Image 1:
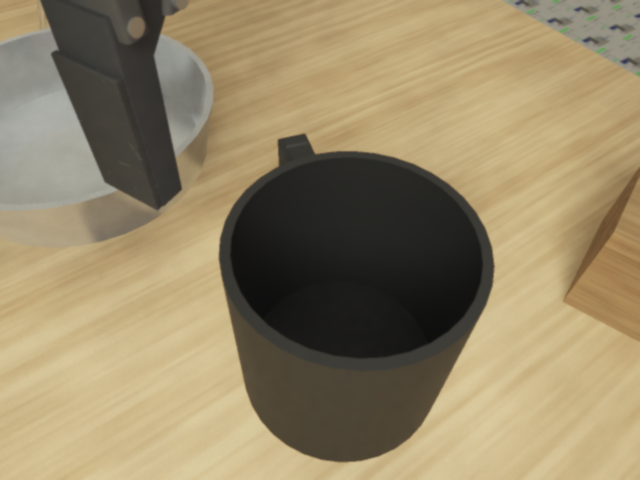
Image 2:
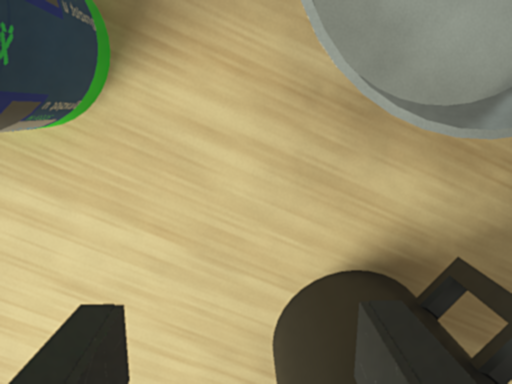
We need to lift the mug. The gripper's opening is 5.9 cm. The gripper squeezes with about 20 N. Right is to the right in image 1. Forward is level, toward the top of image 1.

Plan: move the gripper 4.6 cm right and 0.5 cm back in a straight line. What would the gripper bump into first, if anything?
Nothing
